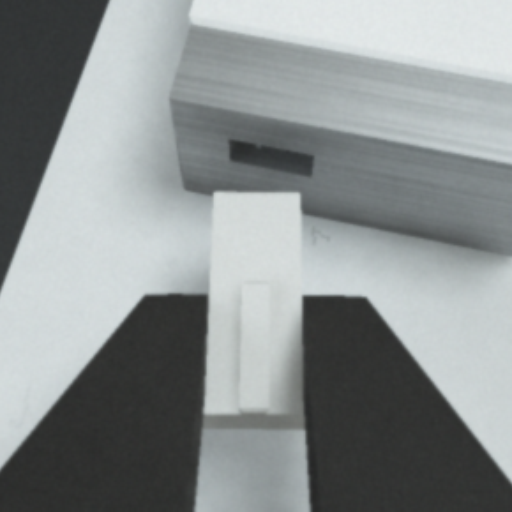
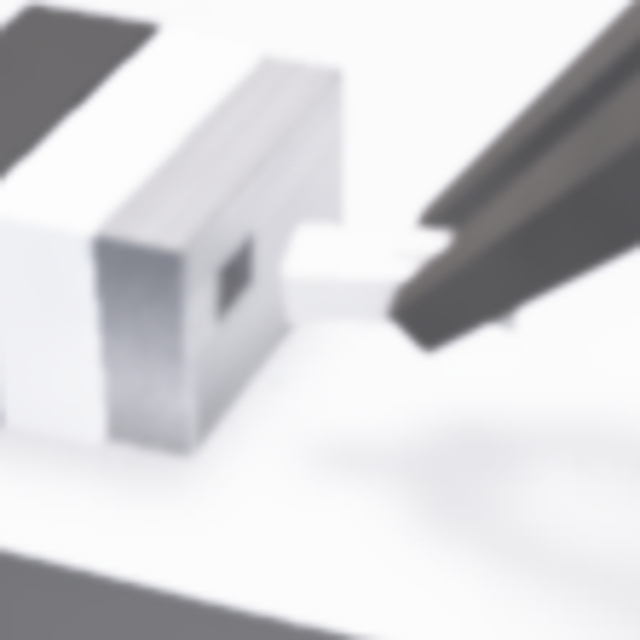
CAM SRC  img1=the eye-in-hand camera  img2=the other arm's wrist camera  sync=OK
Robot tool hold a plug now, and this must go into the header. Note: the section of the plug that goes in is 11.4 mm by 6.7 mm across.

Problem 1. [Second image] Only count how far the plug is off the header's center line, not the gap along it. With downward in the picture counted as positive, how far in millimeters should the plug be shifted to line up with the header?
+2 mm
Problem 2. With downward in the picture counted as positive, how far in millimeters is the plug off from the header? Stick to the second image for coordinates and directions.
-2 mm
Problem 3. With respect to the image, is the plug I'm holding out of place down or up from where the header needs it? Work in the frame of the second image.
up
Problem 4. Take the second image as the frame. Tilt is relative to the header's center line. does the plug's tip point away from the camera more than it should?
no
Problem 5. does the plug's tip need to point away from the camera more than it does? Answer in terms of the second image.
yes
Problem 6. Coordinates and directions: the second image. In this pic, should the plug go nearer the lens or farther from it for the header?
Farther
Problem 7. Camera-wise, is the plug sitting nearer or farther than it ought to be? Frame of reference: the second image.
nearer
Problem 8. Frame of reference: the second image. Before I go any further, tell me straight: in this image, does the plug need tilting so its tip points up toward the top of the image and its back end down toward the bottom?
Yes
